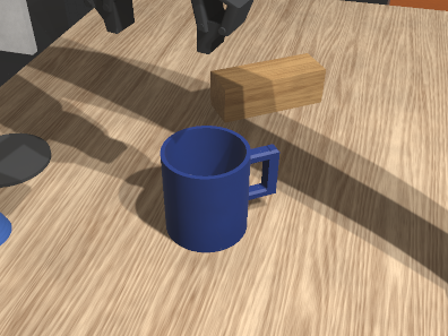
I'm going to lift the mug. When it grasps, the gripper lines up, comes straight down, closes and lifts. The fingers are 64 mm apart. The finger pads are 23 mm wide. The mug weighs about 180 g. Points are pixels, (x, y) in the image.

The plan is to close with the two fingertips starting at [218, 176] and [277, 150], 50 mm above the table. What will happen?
It's held firmly, and lifts cleanly.
